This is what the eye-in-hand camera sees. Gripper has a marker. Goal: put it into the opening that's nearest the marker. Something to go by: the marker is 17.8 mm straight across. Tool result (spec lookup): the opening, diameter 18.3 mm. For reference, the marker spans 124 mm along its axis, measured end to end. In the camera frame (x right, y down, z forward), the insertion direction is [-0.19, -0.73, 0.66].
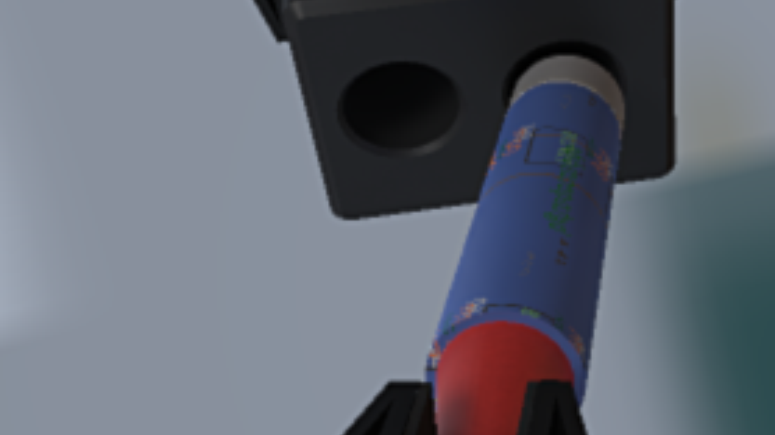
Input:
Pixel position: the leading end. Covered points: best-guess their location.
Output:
[568, 106]
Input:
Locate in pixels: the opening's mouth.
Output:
[565, 90]
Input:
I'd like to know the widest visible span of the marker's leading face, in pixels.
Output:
100
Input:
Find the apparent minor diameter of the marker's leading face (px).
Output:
92
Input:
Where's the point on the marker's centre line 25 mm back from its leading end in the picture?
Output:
[554, 170]
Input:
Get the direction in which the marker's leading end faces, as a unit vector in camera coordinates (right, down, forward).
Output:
[0.01, -0.46, 0.89]
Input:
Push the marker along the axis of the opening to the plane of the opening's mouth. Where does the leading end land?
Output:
[565, 89]
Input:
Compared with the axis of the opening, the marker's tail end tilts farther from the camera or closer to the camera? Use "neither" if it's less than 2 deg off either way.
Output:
Closer
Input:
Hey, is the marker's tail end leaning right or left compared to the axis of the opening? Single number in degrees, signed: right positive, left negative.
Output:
-9.2
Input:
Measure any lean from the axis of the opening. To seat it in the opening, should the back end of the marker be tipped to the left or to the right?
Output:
right
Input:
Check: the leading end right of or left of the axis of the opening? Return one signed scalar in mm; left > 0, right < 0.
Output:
0.0
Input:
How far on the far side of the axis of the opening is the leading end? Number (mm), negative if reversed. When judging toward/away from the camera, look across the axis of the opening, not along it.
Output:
0.0
